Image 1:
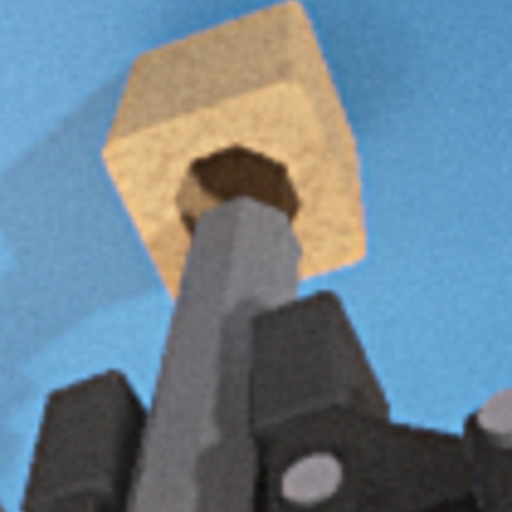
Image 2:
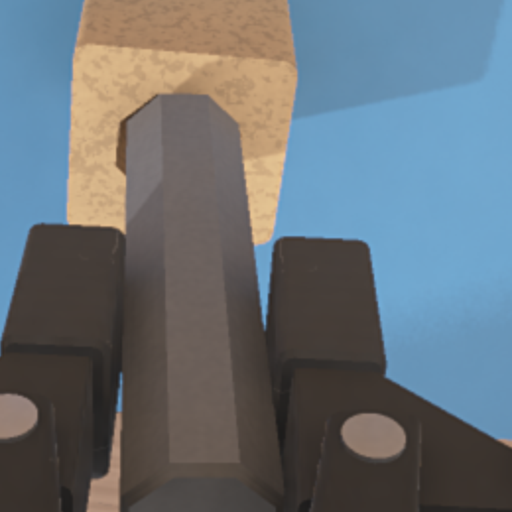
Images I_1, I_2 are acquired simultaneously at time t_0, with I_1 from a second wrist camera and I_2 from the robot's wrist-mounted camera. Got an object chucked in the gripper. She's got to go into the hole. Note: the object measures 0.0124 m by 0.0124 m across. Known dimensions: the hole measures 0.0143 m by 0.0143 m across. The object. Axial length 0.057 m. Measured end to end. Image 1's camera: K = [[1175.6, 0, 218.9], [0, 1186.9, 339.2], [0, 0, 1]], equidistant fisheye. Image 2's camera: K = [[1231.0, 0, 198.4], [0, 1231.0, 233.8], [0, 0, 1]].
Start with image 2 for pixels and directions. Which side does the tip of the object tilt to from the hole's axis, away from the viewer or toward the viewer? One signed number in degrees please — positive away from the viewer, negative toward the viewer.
-0.7
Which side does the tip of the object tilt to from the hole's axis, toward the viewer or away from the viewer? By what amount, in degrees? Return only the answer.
0.7° toward
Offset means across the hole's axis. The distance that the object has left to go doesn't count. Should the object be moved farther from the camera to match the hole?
Yes
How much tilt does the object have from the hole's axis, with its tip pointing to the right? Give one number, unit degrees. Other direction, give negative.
-2.3
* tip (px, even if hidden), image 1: (245, 244)
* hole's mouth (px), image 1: (237, 202)
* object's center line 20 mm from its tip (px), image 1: (229, 342)
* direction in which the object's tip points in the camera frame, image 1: [0.10, -0.57, 0.82]
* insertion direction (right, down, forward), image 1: [0.06, -0.57, 0.82]
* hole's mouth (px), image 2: (177, 149)
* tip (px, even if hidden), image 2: (182, 139)
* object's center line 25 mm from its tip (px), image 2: (188, 273)
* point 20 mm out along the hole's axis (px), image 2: (174, 249)
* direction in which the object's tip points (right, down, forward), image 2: [-0.04, -0.58, 0.81]
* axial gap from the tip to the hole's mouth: 3.7 mm
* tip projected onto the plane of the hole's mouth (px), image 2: (182, 122)
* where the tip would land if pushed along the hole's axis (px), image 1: (246, 229)
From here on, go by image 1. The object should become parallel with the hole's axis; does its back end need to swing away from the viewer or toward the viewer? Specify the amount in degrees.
0.5° toward
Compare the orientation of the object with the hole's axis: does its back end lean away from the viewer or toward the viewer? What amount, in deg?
0.5° away
